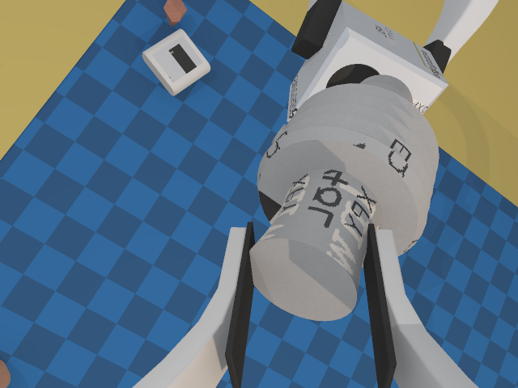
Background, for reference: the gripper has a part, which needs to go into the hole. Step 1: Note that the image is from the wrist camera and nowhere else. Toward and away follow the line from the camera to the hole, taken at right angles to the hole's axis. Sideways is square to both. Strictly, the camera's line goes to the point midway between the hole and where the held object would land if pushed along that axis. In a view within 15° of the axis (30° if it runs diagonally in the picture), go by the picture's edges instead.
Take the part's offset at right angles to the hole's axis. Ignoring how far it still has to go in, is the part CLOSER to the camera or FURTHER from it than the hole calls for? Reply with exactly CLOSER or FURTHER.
CLOSER

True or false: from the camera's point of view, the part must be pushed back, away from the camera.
True
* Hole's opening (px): (354, 91)
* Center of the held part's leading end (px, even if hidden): (385, 95)
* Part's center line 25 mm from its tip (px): (369, 130)
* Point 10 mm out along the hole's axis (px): (356, 103)
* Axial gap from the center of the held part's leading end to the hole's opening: 26 mm
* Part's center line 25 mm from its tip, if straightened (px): (395, 132)
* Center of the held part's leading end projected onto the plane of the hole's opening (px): (376, 65)
